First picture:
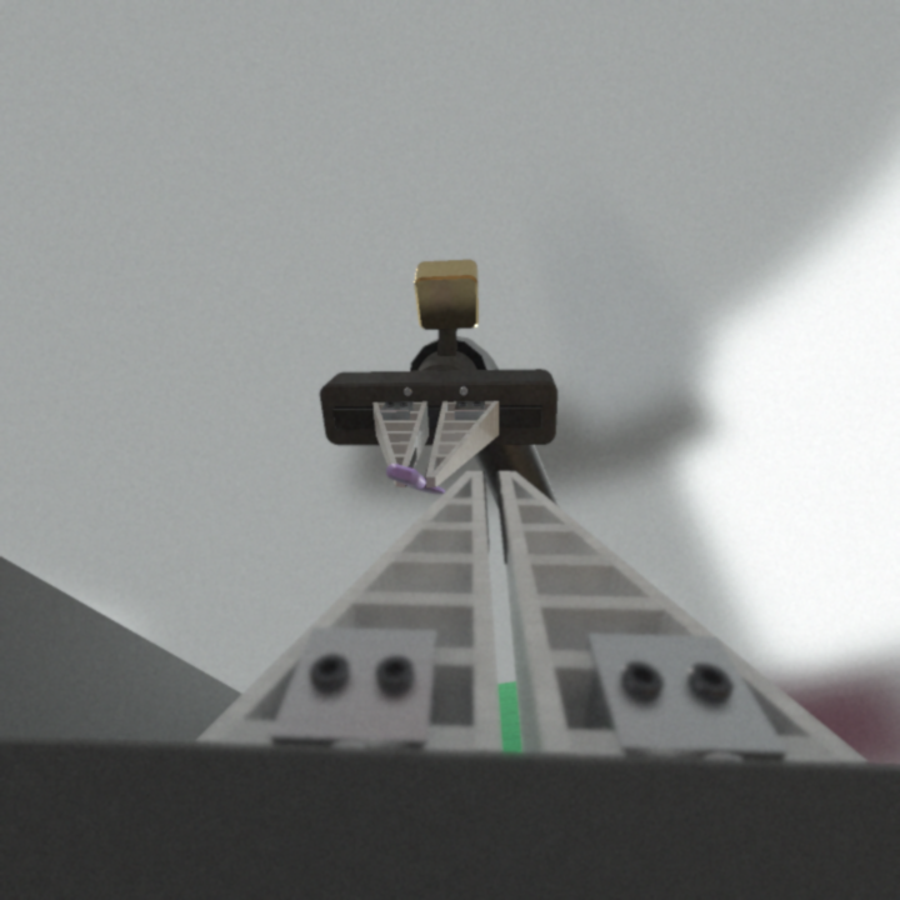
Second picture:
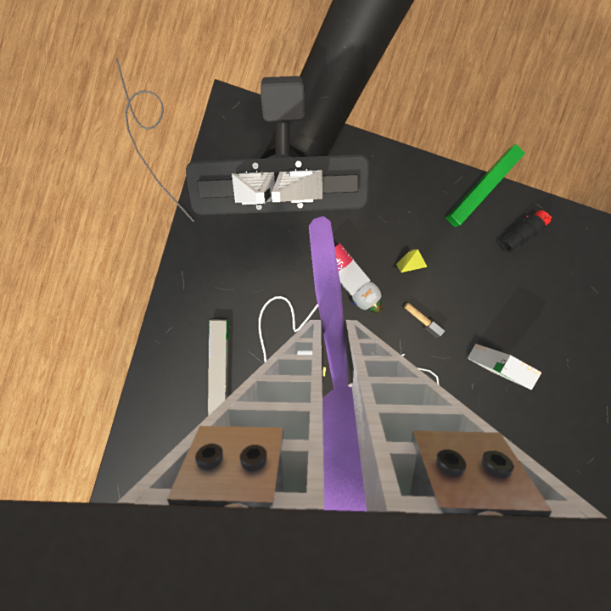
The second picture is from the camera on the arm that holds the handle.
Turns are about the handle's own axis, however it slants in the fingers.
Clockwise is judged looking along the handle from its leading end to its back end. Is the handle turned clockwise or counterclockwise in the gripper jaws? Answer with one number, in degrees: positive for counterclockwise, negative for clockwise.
-15.9

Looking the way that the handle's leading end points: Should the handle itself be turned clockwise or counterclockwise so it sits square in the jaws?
clockwise
